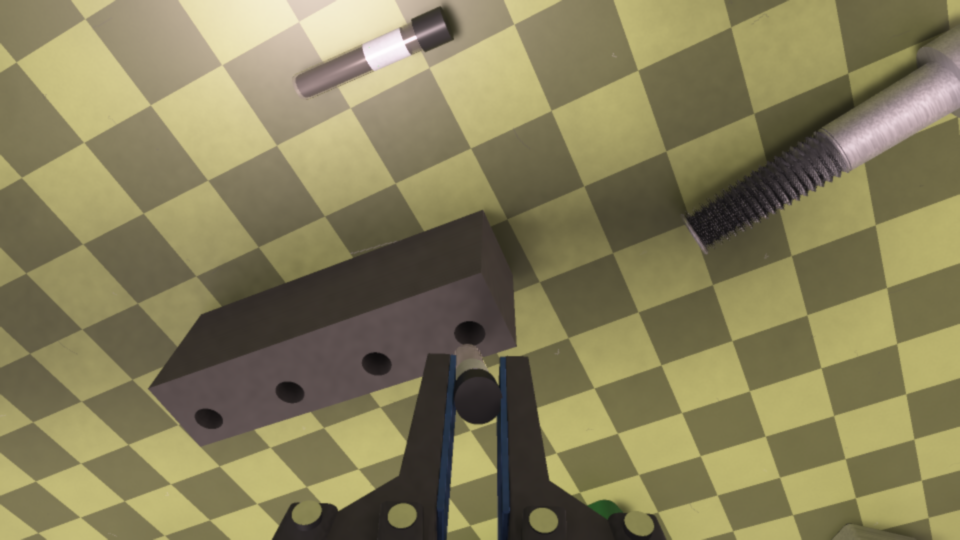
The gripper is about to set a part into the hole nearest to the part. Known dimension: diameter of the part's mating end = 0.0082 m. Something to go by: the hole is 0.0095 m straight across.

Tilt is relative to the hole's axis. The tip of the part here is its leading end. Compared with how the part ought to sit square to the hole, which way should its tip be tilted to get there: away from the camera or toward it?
Toward it
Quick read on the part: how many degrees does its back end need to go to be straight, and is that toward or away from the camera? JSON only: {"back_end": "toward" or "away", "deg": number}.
{"back_end": "away", "deg": 29}
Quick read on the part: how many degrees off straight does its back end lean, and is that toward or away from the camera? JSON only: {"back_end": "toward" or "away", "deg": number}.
{"back_end": "toward", "deg": 29}
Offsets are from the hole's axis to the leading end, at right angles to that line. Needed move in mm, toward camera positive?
-1 mm
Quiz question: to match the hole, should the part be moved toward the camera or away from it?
Away from it
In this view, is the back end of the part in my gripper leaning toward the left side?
No
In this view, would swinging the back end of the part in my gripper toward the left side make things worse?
No
